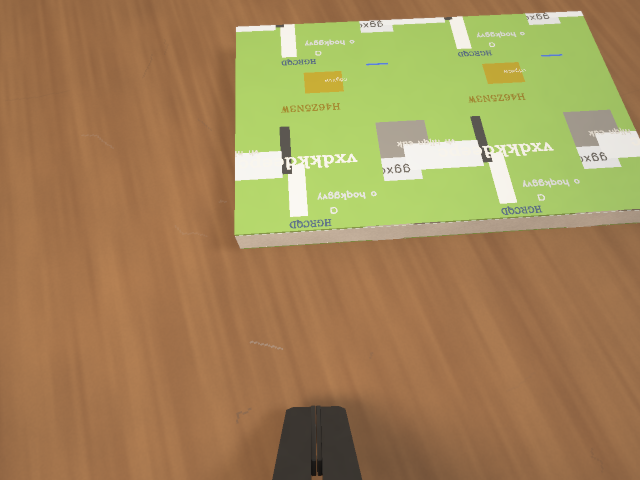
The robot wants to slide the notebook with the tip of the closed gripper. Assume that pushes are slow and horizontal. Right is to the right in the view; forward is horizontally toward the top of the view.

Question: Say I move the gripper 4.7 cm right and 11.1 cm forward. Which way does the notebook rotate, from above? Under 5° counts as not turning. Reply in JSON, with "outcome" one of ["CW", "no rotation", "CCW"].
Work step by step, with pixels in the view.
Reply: The push goes from (315, 413) to (431, 120).
In the view, it goes mostly up.
The center of mass is at (427, 118). Projected to the push's height, it's at (426, 122).
The push's line passes through the center of mass.
Pushing up, through the center of mass, slides it with almost no turn.
Answer: {"outcome": "no rotation"}

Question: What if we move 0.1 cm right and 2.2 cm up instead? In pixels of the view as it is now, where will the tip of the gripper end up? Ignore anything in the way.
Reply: (321, 412)

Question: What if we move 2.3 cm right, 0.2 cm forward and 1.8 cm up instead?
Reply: (400, 404)
